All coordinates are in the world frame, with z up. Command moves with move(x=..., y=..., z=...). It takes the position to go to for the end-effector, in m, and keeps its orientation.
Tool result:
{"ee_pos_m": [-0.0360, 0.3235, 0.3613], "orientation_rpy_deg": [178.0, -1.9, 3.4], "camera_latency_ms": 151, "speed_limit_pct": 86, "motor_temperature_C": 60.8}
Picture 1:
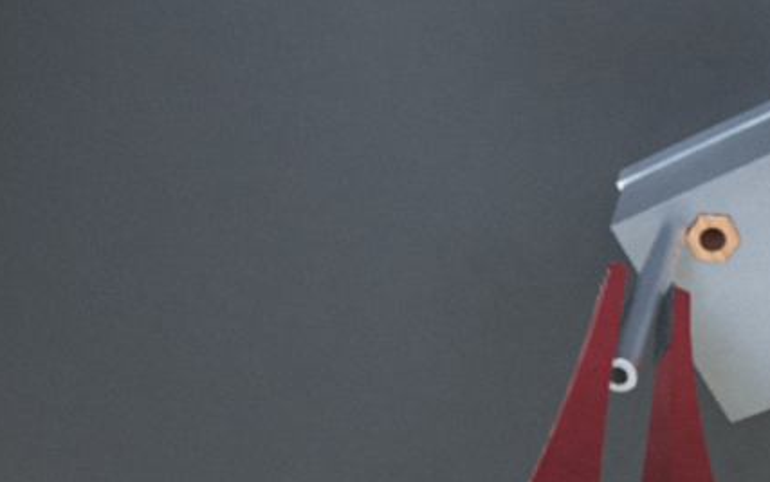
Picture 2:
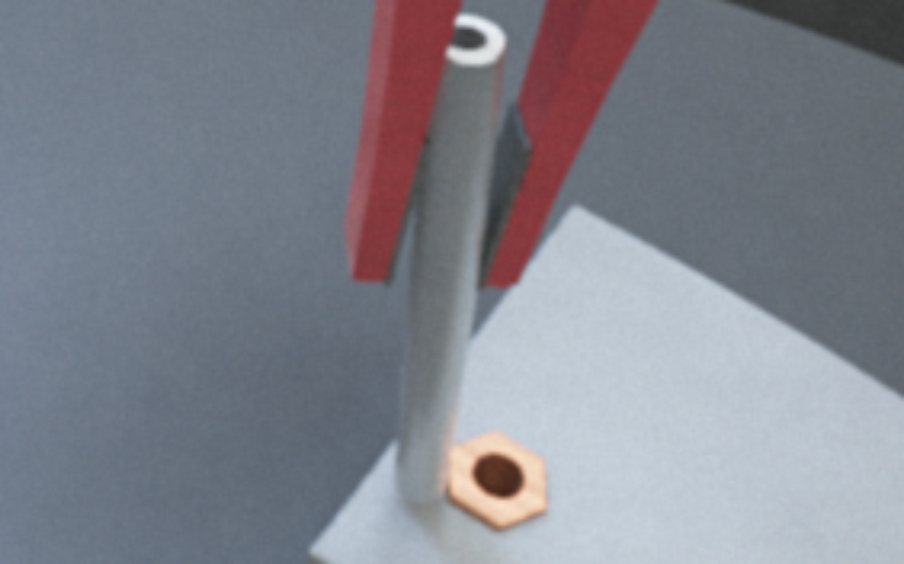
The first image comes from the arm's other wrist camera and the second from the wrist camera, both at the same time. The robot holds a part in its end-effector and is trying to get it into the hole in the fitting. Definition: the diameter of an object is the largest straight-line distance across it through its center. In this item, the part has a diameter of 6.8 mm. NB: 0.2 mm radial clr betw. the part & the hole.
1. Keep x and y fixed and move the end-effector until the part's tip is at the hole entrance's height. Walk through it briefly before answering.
Now at [-0.0360, 0.3235, 0.3613]
Move by [0.0000, 0.0000, -0.0005]
x: -0.0360 + 0.0000 = -0.0360
y: 0.3235 + 0.0000 = 0.3235
z: 0.3613 - 0.0005 = 0.3608
Answer: move(x=-0.0360, y=0.3235, z=0.3608)
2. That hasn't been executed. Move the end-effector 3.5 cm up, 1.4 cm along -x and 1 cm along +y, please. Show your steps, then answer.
Now at [-0.0360, 0.3235, 0.3613]
Move by [-0.0140, 0.0100, 0.0350]
x: -0.0360 - 0.0140 = -0.0500
y: 0.3235 + 0.0100 = 0.3335
z: 0.3613 + 0.0350 = 0.3963
Answer: move(x=-0.0500, y=0.3335, z=0.3963)
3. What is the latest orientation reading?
[178.0, -1.9, 3.4]
